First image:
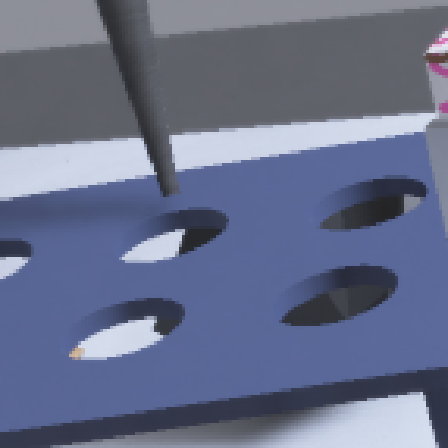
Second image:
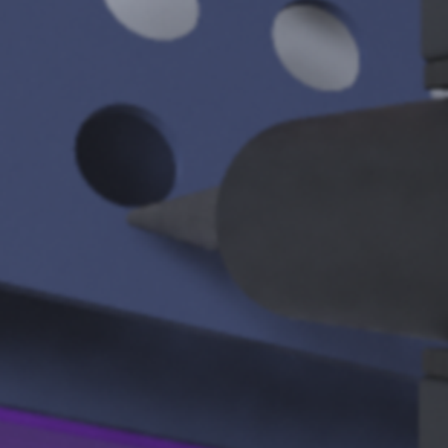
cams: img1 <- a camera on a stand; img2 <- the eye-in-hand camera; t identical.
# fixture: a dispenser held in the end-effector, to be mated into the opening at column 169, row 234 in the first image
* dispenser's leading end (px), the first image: [171, 195]
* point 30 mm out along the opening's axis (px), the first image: [106, 21]
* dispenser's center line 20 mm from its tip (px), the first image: [134, 49]
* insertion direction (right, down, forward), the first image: [0.20, 0.89, 0.40]
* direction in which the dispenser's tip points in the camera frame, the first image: [0.24, 0.97, 0.06]
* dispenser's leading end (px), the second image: [134, 218]
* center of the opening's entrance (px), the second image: [129, 155]
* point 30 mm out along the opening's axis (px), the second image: [204, 59]
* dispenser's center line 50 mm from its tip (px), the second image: [284, 219]
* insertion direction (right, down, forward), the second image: [-0.43, 0.32, 0.85]
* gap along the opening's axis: 1 mm
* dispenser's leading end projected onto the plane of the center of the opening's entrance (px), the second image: [130, 222]
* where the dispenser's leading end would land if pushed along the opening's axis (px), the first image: [174, 205]
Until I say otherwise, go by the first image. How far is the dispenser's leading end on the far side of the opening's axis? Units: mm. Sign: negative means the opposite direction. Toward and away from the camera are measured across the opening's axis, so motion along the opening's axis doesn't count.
10
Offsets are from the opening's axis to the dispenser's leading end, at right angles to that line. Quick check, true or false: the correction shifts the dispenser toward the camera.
True
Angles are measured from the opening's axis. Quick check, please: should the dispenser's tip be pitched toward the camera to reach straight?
No
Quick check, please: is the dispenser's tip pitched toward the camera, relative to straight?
Yes
